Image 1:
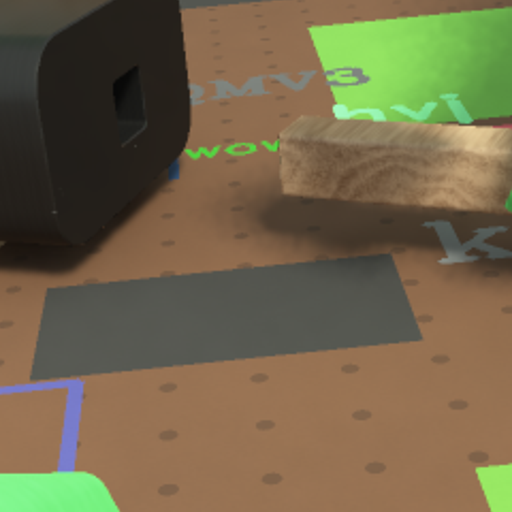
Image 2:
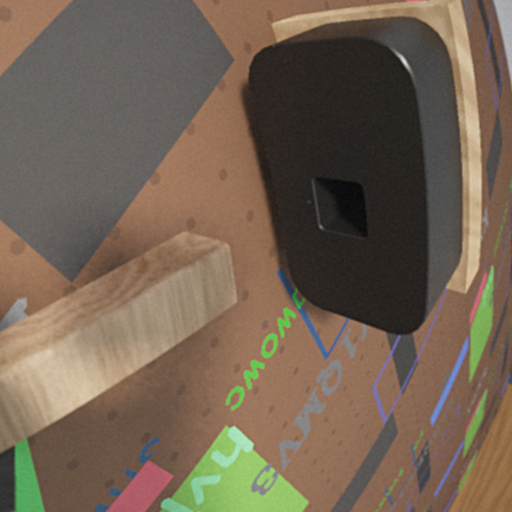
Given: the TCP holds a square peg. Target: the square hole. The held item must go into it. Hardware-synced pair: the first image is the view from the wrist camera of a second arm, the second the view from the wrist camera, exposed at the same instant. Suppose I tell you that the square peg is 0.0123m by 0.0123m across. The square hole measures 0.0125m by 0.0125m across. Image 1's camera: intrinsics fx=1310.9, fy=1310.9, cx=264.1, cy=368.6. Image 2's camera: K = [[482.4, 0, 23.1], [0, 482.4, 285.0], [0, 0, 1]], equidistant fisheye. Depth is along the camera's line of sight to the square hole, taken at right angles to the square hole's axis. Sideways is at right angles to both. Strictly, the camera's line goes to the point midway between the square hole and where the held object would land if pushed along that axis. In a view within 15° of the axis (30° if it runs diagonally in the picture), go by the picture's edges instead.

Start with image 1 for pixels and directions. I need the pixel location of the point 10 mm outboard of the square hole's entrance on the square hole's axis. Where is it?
(177, 106)
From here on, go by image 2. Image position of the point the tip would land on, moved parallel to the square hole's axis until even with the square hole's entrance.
(308, 188)
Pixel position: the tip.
(210, 266)
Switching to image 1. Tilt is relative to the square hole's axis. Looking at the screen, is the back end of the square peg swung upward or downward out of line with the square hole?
downward
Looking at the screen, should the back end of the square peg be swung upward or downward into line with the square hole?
upward
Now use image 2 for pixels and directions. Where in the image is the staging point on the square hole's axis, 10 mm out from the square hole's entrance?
(317, 229)
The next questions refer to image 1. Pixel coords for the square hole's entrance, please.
(130, 105)
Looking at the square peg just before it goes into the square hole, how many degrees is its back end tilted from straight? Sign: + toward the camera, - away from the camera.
+4°
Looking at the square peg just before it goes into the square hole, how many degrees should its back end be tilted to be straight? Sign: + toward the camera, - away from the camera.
-4°
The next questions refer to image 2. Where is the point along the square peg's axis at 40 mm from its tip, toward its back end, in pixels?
(19, 380)
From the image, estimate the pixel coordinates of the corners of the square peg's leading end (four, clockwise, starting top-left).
(181, 230), (229, 242), (238, 304), (192, 287)
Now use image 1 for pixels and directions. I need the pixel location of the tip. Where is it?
(292, 155)
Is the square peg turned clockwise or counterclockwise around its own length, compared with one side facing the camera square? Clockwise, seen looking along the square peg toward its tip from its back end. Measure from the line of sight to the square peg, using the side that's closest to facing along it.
counterclockwise
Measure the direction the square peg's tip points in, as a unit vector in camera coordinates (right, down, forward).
[-0.91, -0.13, 0.39]
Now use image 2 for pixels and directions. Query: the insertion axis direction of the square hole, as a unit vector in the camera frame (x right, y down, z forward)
[0.83, -0.51, 0.24]
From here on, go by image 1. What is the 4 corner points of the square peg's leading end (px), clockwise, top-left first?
(277, 134), (302, 113), (306, 174), (281, 197)
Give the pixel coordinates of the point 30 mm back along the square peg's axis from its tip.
(445, 166)
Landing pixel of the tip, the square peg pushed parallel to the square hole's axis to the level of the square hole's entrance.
(128, 148)
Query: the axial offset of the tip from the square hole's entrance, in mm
34.1 mm
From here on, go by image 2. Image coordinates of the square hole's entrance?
(340, 207)
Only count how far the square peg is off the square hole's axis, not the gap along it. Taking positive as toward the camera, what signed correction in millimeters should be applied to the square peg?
+3.9 mm
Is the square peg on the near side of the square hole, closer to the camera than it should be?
No
